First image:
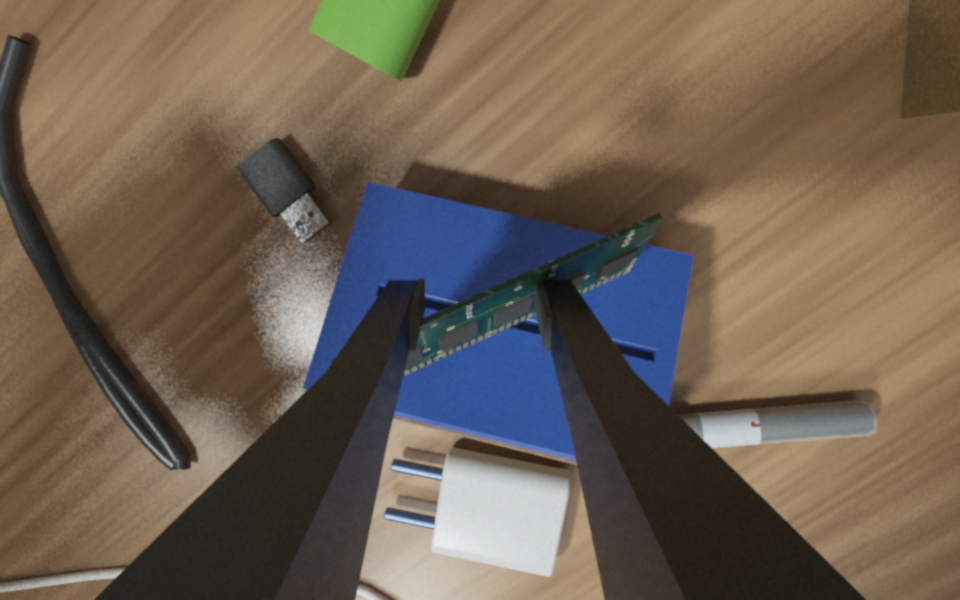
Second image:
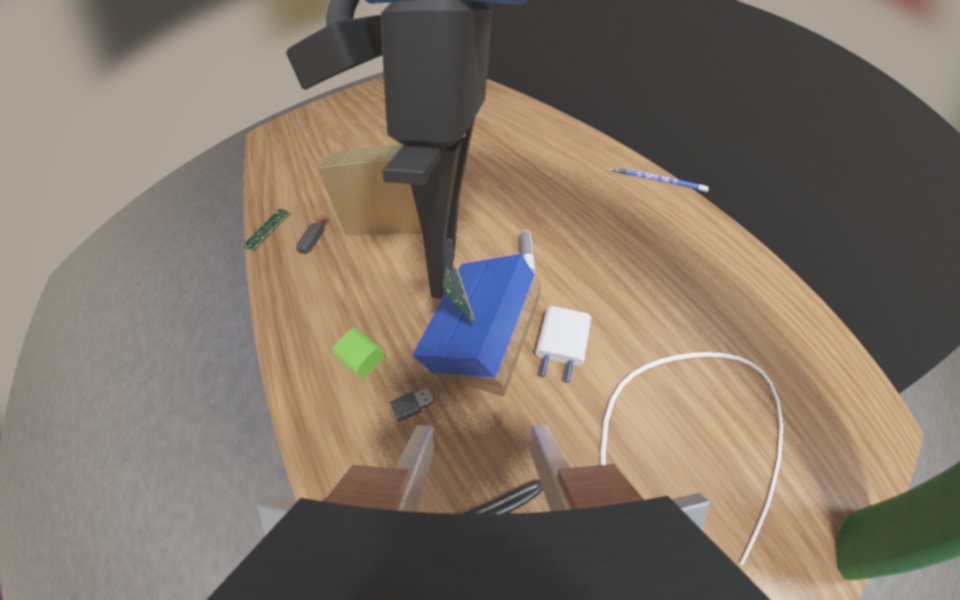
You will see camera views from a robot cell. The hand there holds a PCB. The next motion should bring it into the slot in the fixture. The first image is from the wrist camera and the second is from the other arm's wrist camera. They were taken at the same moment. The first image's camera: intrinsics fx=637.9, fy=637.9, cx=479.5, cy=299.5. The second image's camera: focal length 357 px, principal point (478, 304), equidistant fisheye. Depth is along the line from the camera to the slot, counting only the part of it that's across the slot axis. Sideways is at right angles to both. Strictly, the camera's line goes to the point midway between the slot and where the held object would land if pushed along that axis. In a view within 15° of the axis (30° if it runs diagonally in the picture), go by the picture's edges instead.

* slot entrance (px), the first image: (514, 322)
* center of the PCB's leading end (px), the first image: (497, 329)
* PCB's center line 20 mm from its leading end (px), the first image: (501, 303)
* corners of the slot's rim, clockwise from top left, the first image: (380, 284), (655, 349), (653, 360), (377, 295)
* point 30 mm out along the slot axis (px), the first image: (521, 293)
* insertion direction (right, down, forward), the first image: [0.00, 0.26, 0.97]
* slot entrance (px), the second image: (469, 299)
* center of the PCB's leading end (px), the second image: (464, 291)
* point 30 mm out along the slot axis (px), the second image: (447, 272)
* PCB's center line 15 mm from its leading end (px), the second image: (452, 278)
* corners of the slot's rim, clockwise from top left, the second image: (485, 263), (488, 263), (450, 342), (447, 342)
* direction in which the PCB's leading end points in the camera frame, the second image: [0.57, 0.63, 0.54]
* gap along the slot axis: 12.7 mm
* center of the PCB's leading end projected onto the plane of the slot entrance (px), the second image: (473, 303)
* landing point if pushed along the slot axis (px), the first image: (496, 339)

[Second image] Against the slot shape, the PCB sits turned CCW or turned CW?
CCW

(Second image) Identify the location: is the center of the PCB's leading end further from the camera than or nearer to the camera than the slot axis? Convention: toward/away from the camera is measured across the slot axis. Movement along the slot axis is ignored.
nearer

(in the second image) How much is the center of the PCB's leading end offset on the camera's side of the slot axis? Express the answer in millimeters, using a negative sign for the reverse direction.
6.9

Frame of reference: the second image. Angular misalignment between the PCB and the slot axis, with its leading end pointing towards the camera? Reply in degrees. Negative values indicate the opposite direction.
3

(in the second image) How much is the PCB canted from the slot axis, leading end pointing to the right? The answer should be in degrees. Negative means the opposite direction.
3

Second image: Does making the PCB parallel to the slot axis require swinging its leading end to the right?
no

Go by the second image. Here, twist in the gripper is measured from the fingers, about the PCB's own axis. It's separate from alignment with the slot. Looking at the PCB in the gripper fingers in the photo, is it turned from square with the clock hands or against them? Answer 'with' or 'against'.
against

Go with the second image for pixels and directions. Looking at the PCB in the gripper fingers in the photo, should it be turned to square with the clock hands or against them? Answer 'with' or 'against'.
with
